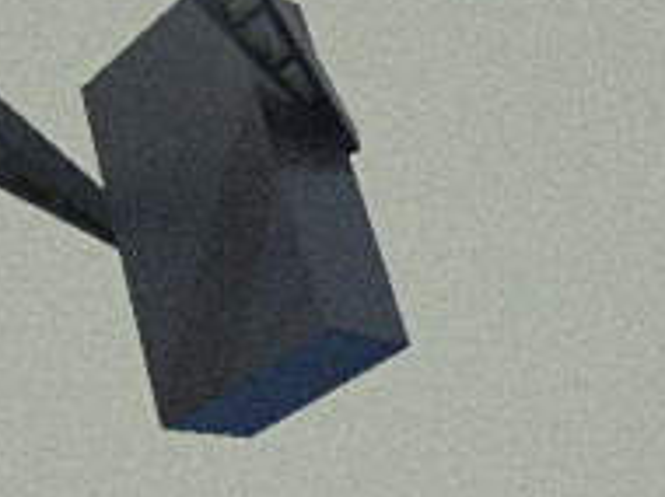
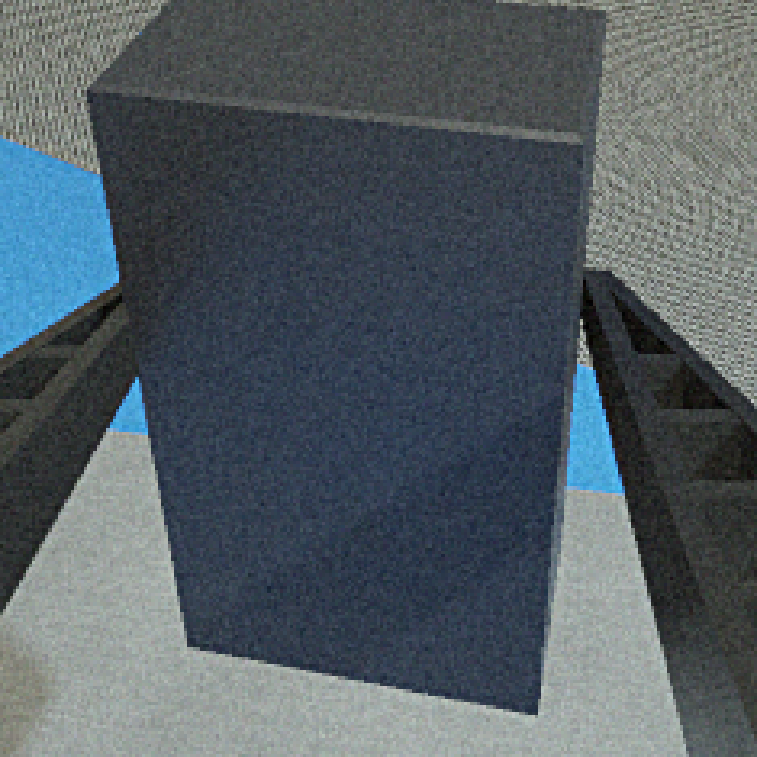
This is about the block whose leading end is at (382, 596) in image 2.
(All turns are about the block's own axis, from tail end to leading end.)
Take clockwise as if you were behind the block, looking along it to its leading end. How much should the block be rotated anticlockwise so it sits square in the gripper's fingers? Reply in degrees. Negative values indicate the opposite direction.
11

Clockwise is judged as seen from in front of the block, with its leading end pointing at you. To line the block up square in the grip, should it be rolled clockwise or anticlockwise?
Clockwise

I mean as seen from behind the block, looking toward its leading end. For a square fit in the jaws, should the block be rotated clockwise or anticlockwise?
Anticlockwise

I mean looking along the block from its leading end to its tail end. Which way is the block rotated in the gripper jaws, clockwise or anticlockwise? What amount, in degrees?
Anticlockwise, 11°
